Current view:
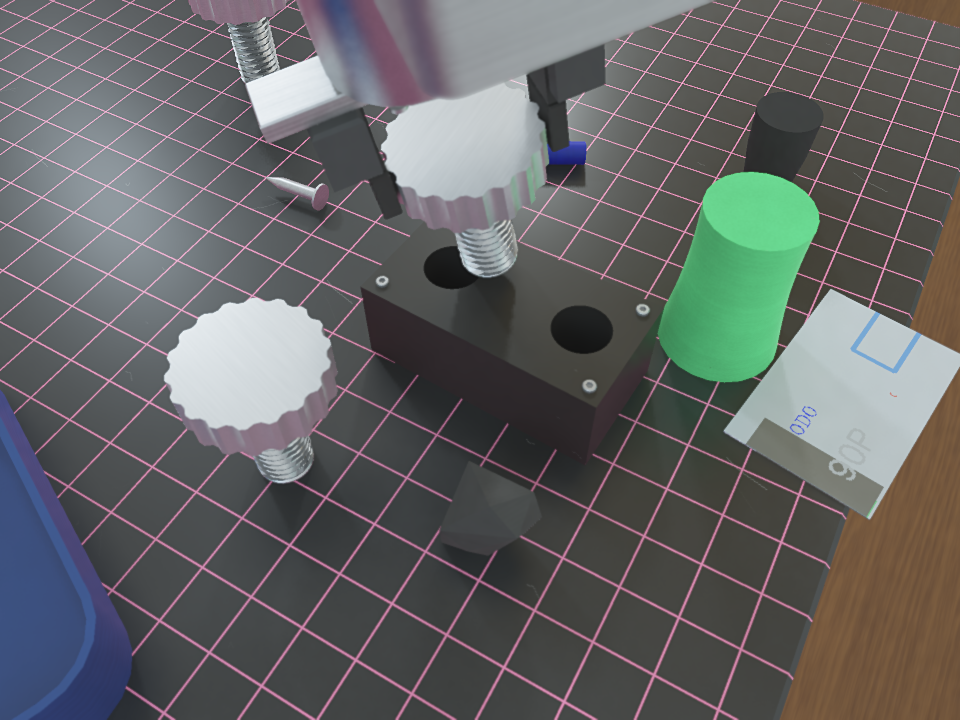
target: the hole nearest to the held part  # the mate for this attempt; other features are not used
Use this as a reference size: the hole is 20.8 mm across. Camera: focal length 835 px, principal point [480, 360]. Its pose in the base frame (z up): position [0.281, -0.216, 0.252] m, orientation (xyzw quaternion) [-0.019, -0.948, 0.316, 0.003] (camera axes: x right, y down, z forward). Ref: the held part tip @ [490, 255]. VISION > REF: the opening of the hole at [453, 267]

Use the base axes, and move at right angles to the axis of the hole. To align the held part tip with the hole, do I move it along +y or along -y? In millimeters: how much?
0.2 mm +y

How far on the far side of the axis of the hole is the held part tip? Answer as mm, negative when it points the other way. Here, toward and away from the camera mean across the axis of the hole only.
0.5

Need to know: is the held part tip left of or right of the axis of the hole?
right

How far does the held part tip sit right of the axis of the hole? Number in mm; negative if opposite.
13.1

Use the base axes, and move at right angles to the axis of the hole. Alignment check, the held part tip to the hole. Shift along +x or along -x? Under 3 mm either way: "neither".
+x

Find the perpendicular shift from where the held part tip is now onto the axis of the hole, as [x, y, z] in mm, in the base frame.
[13.1, 0.2, 0.0]

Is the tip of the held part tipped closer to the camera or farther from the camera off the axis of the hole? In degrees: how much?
7° farther

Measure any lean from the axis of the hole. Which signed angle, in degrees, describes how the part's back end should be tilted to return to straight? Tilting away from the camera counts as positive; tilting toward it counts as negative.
+7°

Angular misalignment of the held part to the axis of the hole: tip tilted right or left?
right

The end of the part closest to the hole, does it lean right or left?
It leans right.

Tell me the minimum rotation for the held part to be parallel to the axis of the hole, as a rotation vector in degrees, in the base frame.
[6, -9, 0]

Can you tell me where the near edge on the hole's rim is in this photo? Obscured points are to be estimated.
[453, 289]

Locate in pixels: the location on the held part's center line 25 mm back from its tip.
[479, 209]

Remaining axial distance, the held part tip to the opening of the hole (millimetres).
4.9 mm

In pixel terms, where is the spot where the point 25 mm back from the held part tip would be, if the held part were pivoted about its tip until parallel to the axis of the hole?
[490, 201]

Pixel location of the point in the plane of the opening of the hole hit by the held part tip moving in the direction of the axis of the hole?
[490, 265]

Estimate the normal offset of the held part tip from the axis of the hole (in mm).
13.1
